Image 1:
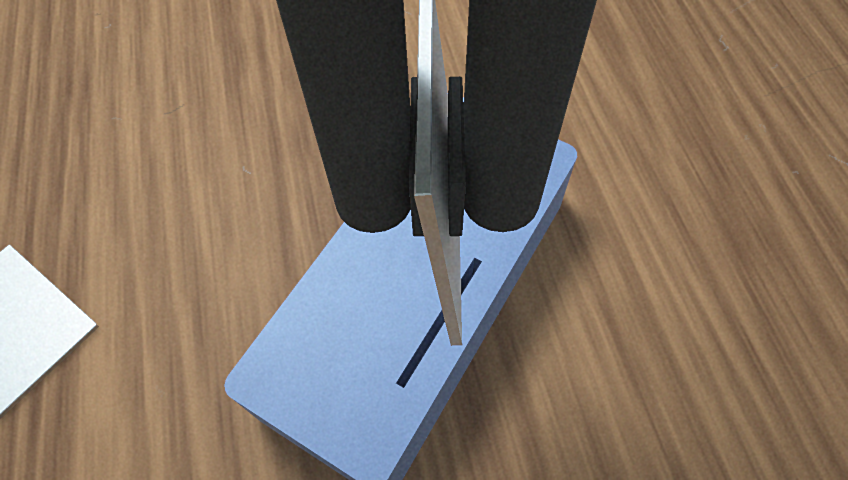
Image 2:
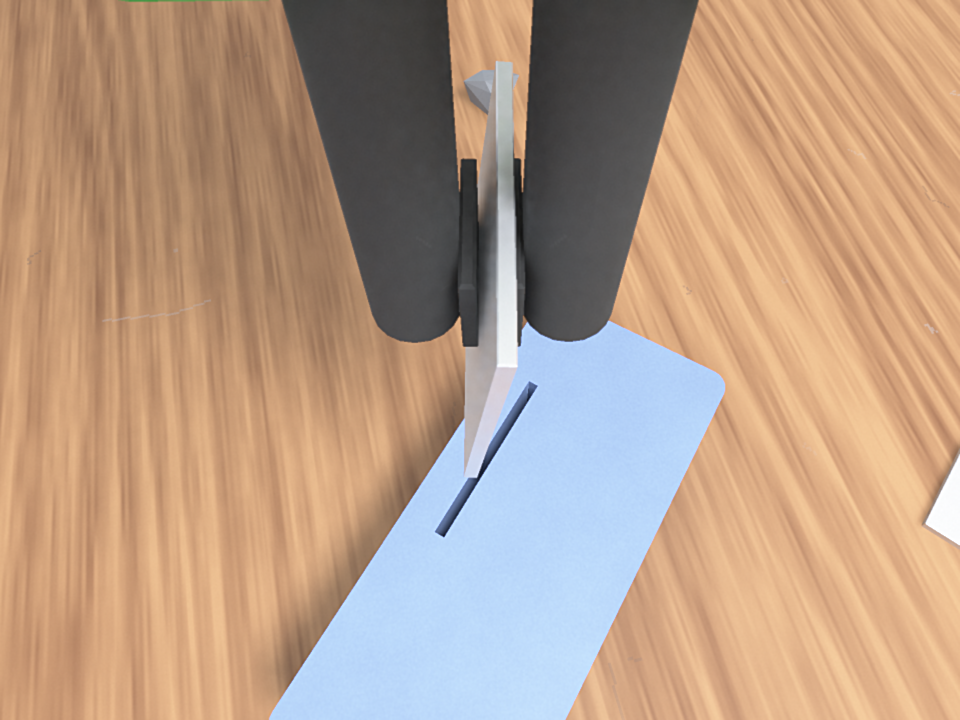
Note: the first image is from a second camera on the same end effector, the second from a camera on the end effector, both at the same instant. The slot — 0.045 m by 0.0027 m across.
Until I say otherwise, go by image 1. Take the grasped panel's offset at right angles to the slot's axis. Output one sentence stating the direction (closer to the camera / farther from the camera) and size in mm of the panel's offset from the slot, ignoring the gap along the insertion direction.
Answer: The panel is 1.7 mm closer to the camera.
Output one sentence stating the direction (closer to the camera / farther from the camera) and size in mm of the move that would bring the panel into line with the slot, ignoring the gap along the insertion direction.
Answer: Move it 1.7 mm farther from the camera.
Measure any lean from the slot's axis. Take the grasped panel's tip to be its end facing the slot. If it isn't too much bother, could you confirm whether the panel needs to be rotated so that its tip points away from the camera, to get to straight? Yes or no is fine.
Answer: Yes
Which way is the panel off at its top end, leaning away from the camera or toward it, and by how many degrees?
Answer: Away from the camera, 4°
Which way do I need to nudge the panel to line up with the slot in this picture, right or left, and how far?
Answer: Left, 3.0 mm
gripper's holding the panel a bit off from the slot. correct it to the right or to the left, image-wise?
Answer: to the left
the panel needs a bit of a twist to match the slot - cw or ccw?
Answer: cw
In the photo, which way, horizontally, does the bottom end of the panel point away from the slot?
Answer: Right
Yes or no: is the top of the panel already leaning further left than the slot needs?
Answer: yes
